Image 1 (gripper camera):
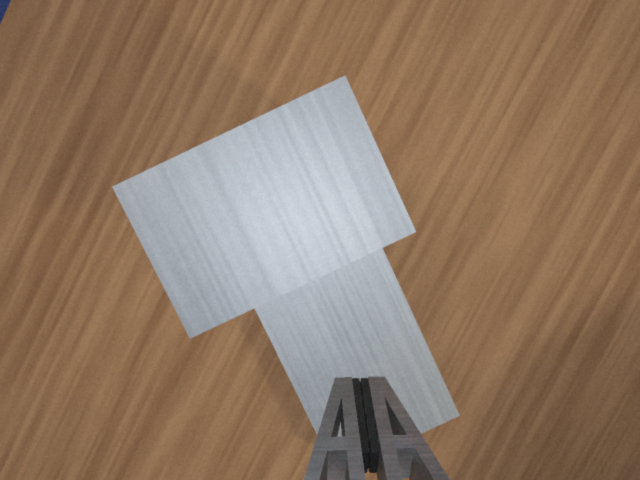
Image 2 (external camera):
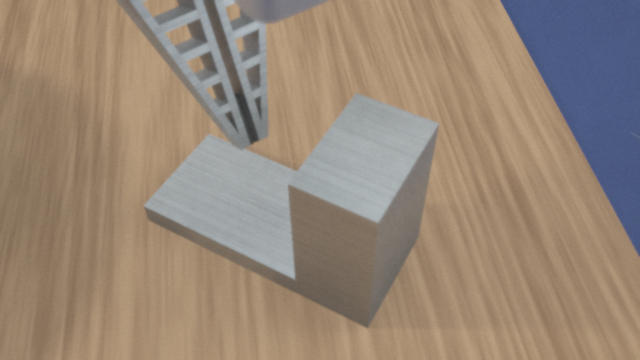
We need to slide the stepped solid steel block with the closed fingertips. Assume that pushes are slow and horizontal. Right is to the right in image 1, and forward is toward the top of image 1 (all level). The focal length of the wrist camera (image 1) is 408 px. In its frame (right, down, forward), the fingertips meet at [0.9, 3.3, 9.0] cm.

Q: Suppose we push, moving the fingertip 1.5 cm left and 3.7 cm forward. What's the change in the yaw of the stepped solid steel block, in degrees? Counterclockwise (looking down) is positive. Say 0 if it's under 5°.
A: 0

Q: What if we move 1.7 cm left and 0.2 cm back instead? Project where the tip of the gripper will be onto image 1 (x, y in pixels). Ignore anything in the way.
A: [282, 398]

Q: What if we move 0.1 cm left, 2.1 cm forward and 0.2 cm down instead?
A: [354, 293]

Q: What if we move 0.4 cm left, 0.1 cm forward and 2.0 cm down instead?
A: [334, 350]
